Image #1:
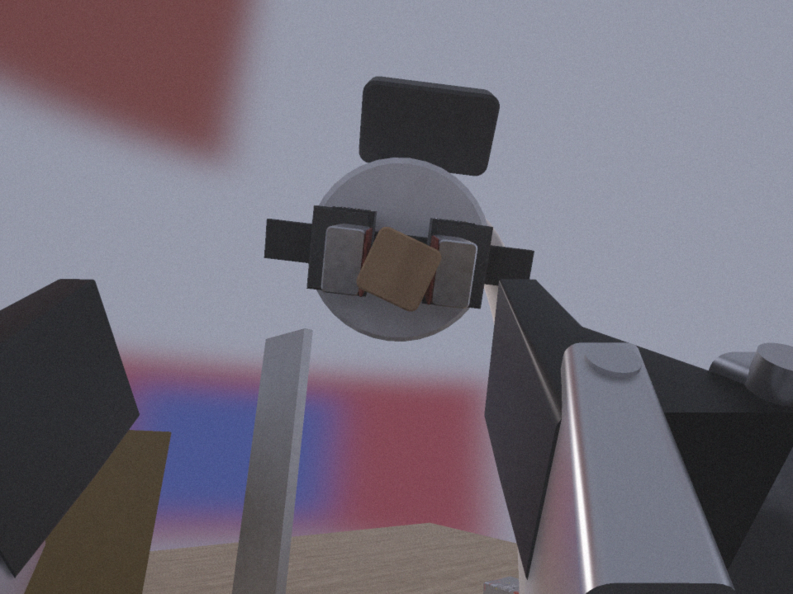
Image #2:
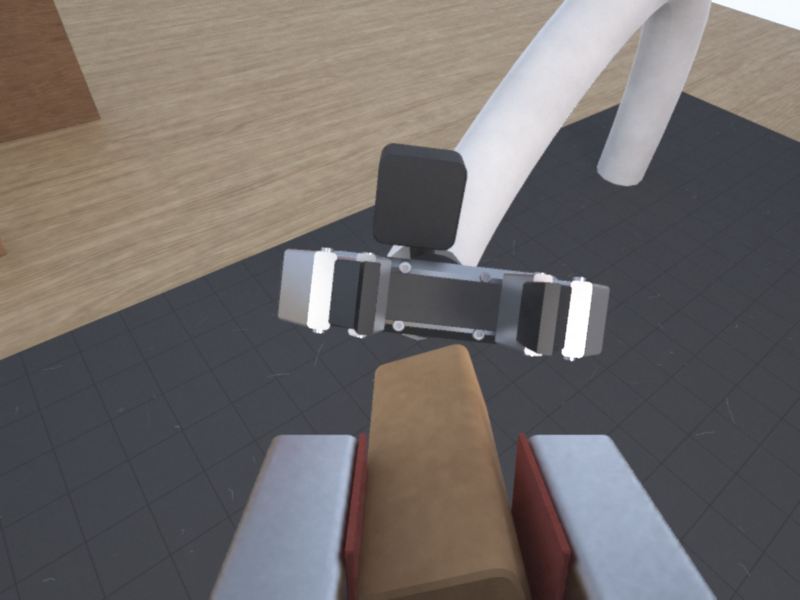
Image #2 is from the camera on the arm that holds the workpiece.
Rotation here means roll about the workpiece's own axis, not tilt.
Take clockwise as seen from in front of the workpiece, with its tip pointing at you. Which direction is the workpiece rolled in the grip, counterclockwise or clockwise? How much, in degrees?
clockwise, 18.7°
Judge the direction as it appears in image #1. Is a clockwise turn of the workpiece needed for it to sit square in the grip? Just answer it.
no
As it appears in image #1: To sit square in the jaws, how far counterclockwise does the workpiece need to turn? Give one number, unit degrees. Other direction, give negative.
+18.7
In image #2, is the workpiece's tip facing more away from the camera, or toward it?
away
